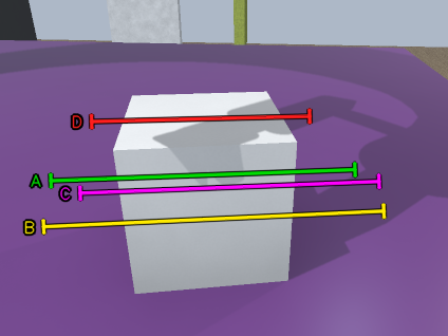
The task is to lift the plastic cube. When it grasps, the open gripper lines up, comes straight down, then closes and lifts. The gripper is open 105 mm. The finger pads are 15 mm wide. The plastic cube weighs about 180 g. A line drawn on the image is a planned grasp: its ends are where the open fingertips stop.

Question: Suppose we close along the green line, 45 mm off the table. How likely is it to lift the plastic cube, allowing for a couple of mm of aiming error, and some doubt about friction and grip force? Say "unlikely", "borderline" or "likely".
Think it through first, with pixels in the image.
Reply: Open fingertips: (50, 180) and (355, 169)
Way in: clear.
The fingers overlap it by 14 mm from their tips.
Width at the pads: 58 mm
Once gripped, the pads press on it head-on.
Weight: about 180 g
Center of mass: (206, 183), 25 mm horizontally from the middle of where it's gripped
The pads can hold that.
Answer: likely
